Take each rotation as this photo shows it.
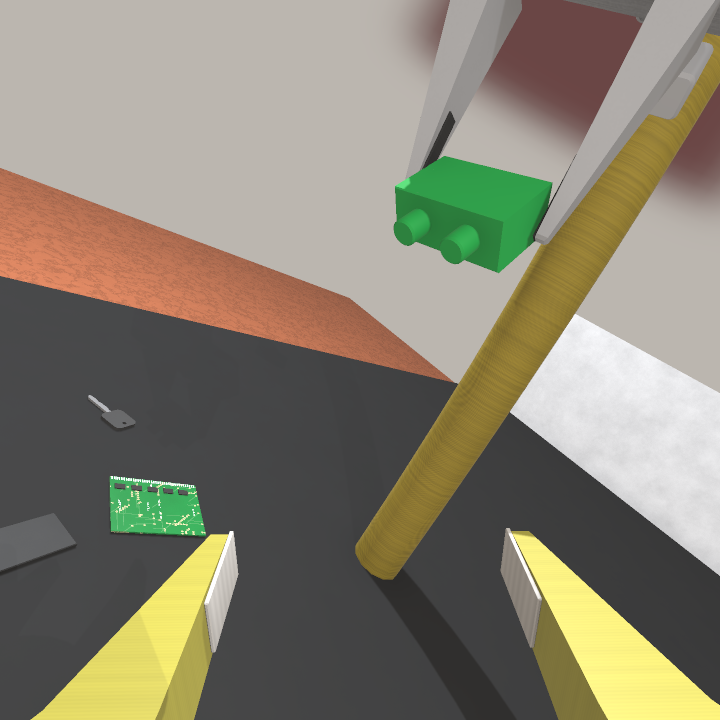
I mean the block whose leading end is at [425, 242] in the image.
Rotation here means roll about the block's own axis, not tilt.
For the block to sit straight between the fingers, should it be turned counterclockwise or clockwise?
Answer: clockwise
